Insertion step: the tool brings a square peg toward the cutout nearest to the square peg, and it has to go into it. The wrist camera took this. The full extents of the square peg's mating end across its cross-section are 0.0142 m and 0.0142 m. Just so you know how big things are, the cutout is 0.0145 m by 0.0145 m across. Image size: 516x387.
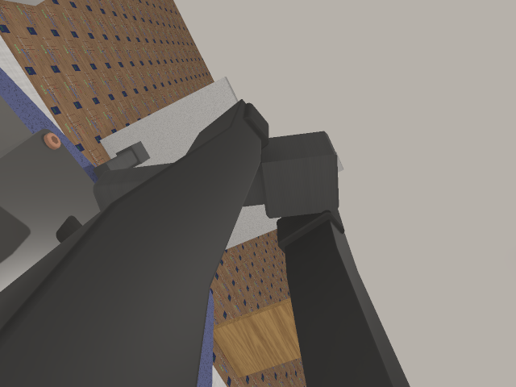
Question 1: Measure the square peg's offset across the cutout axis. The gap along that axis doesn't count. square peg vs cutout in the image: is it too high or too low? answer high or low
high
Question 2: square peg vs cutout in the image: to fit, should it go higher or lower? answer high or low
low
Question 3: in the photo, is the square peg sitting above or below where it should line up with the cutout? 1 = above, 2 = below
1
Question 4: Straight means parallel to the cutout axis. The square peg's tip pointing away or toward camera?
toward
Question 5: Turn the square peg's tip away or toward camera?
away
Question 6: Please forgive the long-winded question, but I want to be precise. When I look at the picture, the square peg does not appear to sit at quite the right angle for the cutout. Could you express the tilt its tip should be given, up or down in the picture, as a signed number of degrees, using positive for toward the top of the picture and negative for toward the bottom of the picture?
-18°
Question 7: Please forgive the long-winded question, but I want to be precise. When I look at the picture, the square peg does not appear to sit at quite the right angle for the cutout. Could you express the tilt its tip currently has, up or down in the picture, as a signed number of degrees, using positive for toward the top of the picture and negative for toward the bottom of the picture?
+18°
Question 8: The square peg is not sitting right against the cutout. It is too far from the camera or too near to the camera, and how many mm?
Too near to the camera, by 6.3 mm.
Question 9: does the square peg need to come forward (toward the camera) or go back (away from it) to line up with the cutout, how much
back, 6.3 mm
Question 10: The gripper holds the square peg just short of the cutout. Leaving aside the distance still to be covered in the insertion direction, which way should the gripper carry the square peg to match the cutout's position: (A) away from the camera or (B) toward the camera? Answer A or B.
A
